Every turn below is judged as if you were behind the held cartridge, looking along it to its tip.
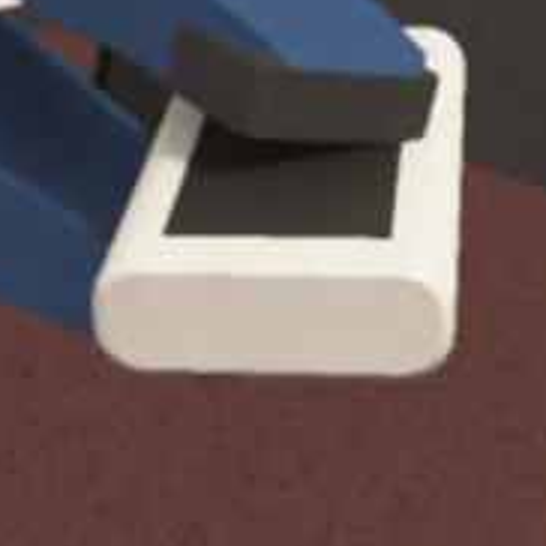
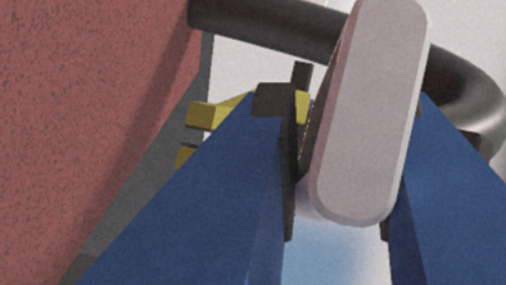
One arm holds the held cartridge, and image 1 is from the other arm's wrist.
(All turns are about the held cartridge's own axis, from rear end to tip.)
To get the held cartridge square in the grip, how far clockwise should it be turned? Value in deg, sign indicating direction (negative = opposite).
-14
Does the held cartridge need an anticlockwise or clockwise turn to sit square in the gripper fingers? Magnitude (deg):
14° anticlockwise
